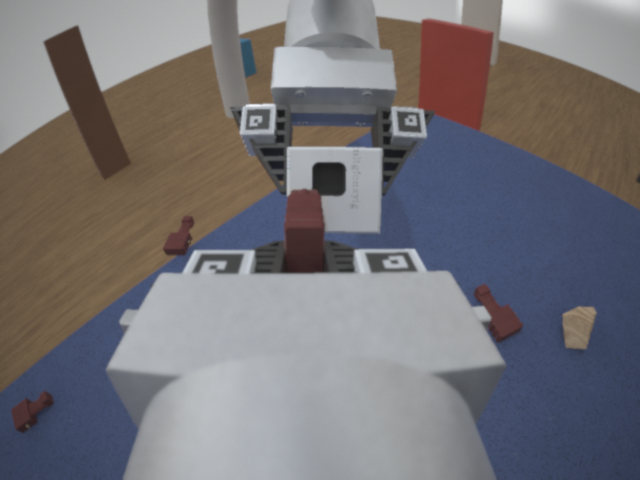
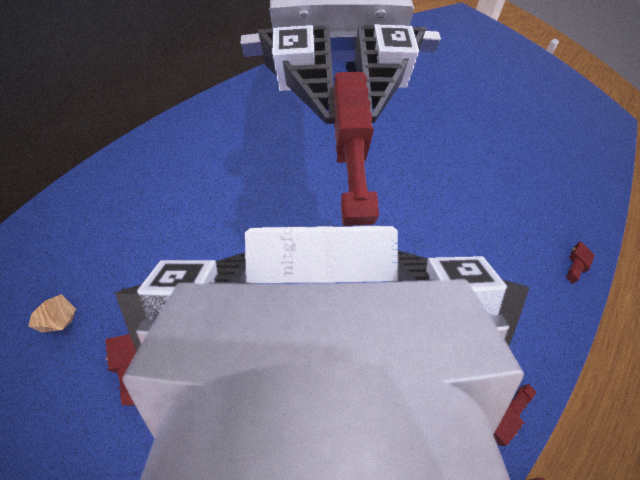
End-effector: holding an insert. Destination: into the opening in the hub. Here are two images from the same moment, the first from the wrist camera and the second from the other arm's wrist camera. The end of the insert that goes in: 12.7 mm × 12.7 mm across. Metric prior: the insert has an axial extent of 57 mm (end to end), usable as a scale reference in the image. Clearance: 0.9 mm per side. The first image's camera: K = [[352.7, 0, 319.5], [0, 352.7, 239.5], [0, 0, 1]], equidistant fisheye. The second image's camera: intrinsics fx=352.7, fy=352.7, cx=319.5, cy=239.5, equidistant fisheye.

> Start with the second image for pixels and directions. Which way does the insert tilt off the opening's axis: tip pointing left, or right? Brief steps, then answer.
Tip at (360, 221)
50 mm back along its center line: (349, 104)
If it were straight, that would be at (356, 89)
The difference has a component of 6.8 px left
At about 2.53 px/mm, that's 6.8 / 2.53 = 2.7 mm
Its back end leans asin(2.7 / 50) = 3° that way, so its tip points right
=> Right
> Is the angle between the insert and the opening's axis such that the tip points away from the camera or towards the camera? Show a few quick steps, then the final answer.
If it were straight, the insert would be seen about 91° from end-on
It's seen about 105° from end-on
Its back end leans 105 - 91 = 14° away from the camera, so its tip points towards the camera
=> Towards
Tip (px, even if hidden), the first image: (304, 201)
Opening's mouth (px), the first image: (328, 179)
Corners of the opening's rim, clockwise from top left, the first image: (313, 163), (344, 163), (344, 194), (313, 194)
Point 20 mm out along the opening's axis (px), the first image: (330, 181)
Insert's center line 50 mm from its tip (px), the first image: (304, 255)
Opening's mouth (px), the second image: (329, 226)
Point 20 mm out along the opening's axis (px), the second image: (328, 166)
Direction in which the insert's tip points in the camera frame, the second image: [0.05, 0.98, -0.21]
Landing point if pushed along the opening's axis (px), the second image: (360, 226)
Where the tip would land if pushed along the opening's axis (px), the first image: (304, 201)
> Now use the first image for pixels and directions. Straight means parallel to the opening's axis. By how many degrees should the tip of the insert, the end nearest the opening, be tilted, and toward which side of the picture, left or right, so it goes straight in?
2° to the right
